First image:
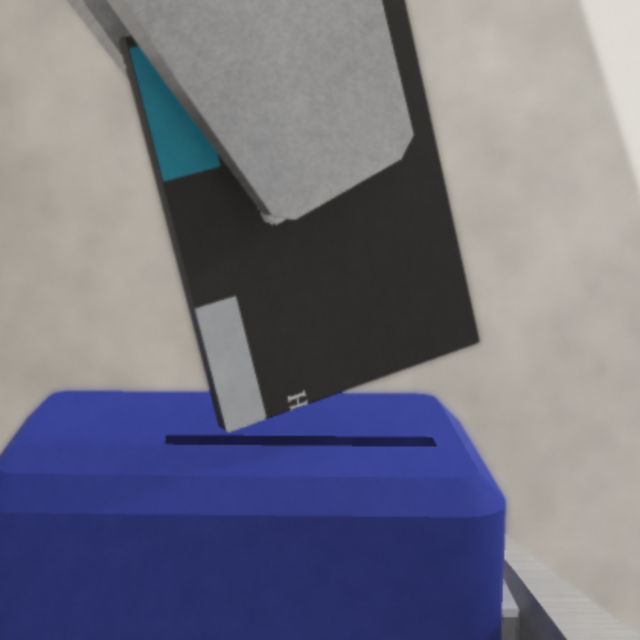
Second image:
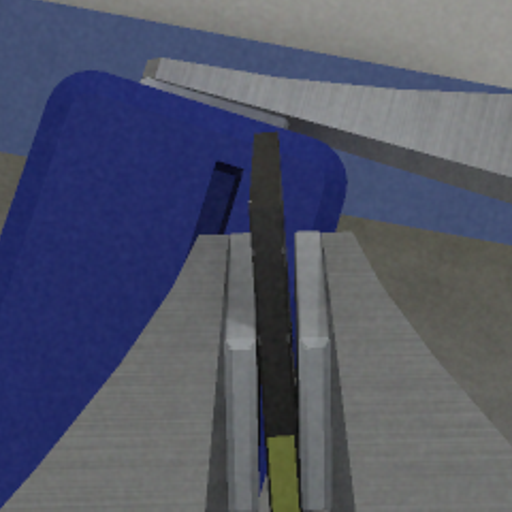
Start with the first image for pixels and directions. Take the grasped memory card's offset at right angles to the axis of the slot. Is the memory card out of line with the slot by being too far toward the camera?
Yes

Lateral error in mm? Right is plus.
4.7 mm

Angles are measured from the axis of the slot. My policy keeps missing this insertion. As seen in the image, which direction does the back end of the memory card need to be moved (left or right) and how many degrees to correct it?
Right, 14 degrees
